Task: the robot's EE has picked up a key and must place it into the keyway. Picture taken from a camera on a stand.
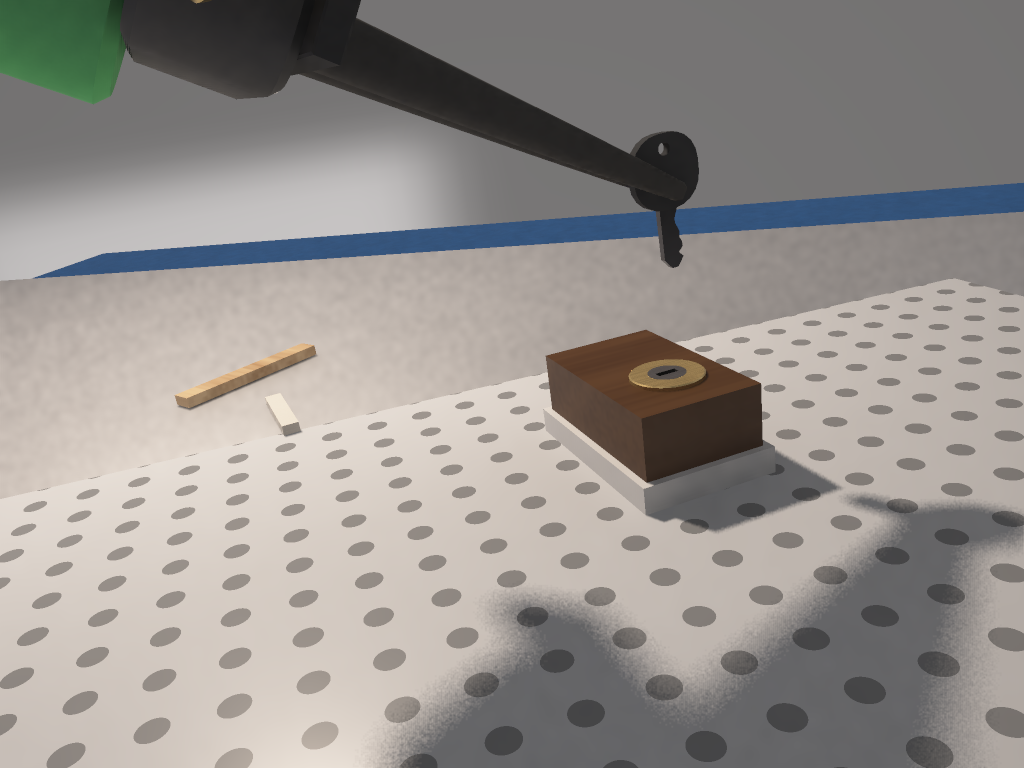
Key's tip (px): (673, 266)
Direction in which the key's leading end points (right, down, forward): [0.17, 0.91, 0.38]
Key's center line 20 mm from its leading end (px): (667, 205)
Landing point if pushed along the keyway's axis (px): (680, 372)
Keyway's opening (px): (666, 372)
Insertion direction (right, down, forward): [0.13, 0.92, 0.36]
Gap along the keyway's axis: 36.5 mm
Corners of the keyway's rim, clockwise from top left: (655, 374), (674, 368), (678, 370), (659, 376)
